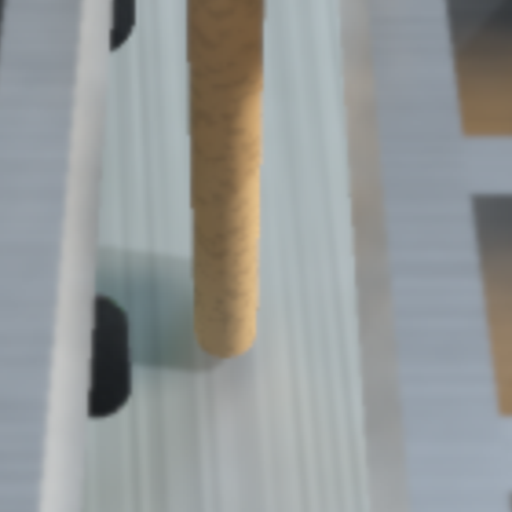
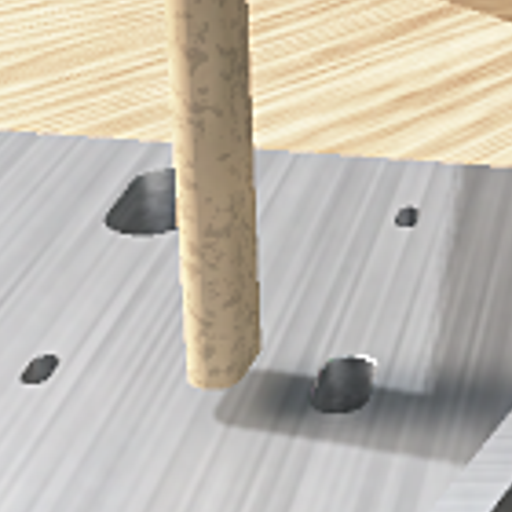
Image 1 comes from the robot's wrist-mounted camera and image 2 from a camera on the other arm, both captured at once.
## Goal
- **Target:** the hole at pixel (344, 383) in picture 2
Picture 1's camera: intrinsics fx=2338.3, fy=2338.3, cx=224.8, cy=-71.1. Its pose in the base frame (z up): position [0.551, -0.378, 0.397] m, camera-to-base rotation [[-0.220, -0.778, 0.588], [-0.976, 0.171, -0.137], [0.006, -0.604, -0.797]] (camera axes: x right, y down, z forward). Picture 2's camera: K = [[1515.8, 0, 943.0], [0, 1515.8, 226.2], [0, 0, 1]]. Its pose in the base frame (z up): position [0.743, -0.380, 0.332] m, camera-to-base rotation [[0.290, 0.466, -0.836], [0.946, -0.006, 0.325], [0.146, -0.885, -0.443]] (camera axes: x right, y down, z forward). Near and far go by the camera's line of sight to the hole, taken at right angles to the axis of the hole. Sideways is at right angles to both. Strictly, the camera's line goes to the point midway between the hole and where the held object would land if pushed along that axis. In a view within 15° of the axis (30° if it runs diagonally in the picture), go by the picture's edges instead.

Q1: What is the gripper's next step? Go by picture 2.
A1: Twist the grasped item 4° anticlockwise, as seen from its tail end. Move the grasped item 9.2 mm to the right. Then push it straight in.
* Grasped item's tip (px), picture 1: (225, 299)
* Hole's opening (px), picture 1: (94, 355)
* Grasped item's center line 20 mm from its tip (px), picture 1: (225, 152)
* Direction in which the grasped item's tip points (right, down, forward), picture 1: [0.00, 0.57, 0.82]
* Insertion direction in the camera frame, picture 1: [-0.01, 0.60, 0.80]
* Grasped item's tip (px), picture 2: (225, 362)
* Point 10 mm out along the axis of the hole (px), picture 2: (341, 283)
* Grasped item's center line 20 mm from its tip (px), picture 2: (214, 142)
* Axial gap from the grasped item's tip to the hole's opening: 3.0 mm
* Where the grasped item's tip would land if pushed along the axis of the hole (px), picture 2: (227, 392)
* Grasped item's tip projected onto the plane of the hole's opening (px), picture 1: (225, 319)
